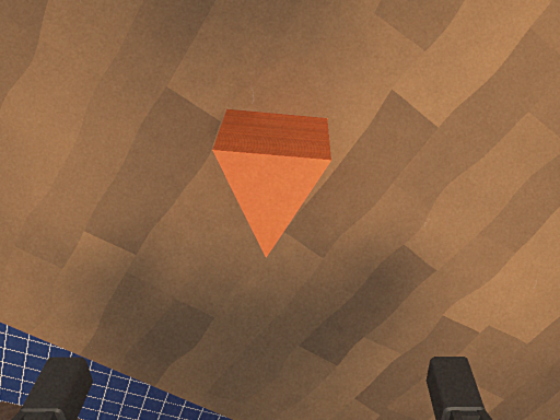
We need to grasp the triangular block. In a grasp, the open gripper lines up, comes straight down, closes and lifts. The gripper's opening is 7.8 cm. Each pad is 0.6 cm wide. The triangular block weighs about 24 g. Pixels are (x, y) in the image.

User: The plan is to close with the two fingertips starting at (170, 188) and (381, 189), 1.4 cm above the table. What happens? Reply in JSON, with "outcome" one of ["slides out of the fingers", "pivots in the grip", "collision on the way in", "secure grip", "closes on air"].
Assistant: {"outcome": "secure grip"}
